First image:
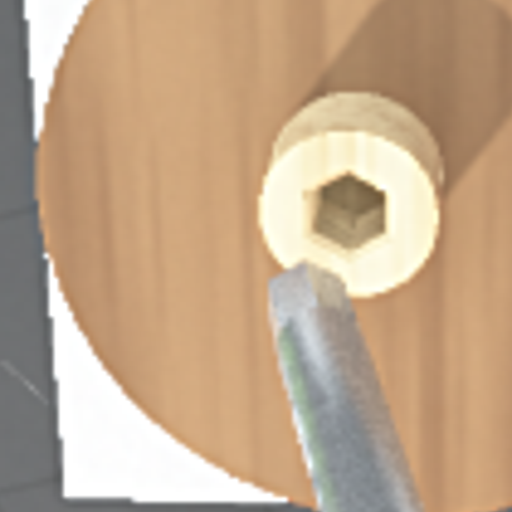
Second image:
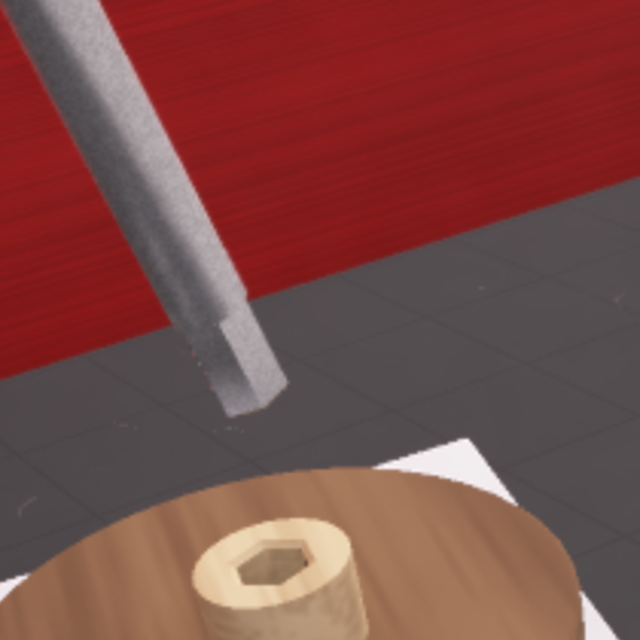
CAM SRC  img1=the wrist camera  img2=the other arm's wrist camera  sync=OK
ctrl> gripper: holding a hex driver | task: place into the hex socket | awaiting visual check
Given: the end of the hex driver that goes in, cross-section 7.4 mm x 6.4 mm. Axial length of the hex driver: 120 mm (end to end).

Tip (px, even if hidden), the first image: (304, 296)
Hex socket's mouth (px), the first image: (349, 214)
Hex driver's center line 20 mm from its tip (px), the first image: (338, 402)
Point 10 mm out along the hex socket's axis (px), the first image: (340, 259)
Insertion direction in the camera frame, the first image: [0.00, -0.50, 0.86]
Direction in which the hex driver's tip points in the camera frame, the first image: [-0.22, -0.50, 0.84]
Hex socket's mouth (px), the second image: (271, 561)
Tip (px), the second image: (255, 396)
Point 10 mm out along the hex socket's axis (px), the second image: (249, 476)
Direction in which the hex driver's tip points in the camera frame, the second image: [0.45, 0.70, 0.55]
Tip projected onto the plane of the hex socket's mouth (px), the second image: (293, 555)
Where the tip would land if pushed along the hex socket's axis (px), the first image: (322, 213)
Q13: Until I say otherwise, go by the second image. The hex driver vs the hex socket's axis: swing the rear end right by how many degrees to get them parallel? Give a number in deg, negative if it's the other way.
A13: 13
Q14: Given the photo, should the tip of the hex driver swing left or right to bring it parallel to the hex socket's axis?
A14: Left
